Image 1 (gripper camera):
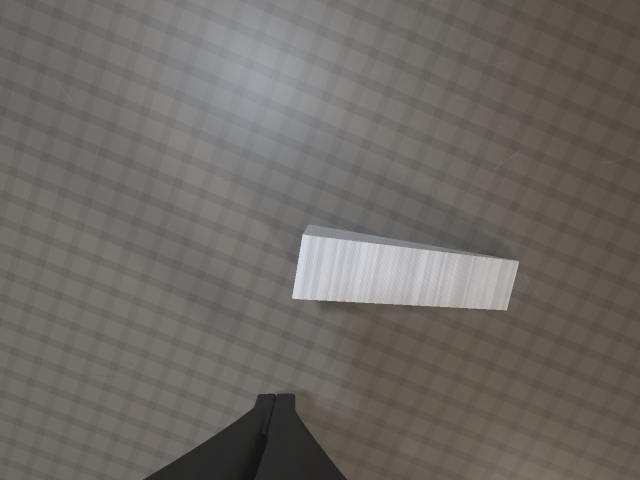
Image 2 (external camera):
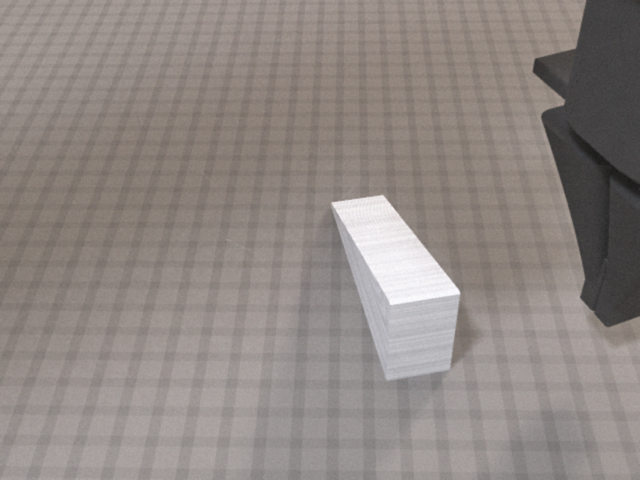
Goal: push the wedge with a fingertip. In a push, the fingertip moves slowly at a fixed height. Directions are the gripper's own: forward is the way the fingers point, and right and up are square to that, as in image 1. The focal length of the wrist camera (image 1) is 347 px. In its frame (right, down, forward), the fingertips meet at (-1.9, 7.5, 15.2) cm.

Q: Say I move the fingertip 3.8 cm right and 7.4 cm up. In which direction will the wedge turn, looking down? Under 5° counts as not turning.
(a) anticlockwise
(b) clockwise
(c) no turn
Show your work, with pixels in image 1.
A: The push goes from (277, 411) to (362, 243).
In image 1, it goes mostly up.
The center of mass is at (382, 267).
The push's line passes left of the center of mass.
Pushing up, left of the center of mass, turns it clockwise.
Answer: b
